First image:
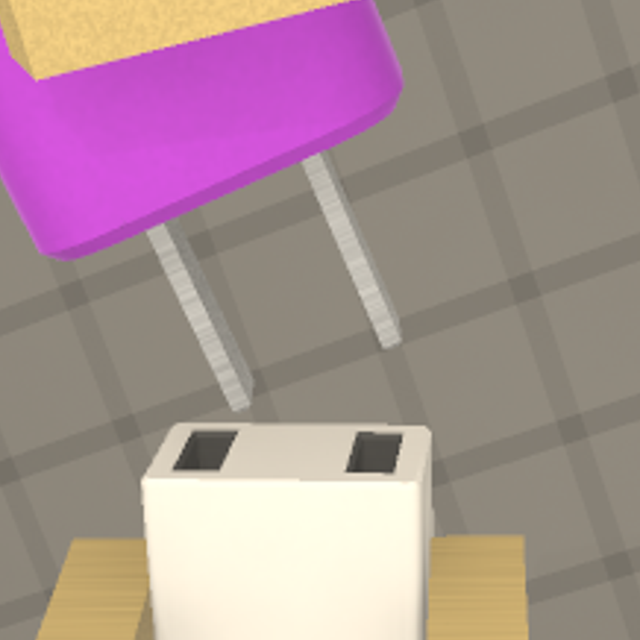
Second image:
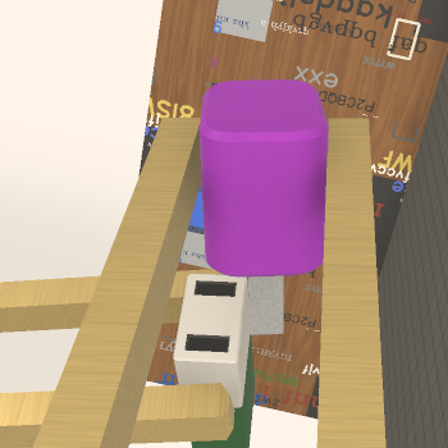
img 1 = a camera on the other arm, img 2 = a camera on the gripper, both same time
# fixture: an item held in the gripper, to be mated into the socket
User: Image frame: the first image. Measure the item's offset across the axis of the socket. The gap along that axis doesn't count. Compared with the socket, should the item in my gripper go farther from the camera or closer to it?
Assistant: It should go closer to the camera.
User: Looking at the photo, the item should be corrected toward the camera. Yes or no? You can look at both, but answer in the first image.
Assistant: Yes
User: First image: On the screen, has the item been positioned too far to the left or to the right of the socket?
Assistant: It has been positioned too far to the right.
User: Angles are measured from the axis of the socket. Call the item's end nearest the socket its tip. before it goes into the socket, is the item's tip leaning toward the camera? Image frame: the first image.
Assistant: yes
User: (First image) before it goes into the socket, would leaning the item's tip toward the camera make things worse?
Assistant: yes
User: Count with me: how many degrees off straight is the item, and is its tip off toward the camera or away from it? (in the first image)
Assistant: 2 degrees, toward the camera.
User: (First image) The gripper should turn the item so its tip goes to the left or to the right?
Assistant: So the tip goes to the left.
